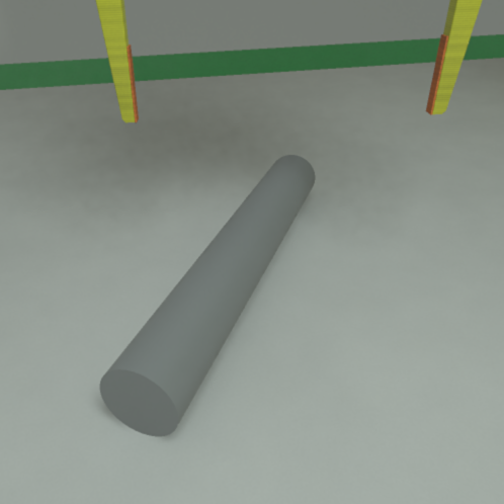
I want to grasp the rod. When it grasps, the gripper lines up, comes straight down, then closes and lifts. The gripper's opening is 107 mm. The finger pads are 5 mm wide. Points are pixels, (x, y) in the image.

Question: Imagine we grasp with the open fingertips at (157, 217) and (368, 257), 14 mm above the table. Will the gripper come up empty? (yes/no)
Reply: no
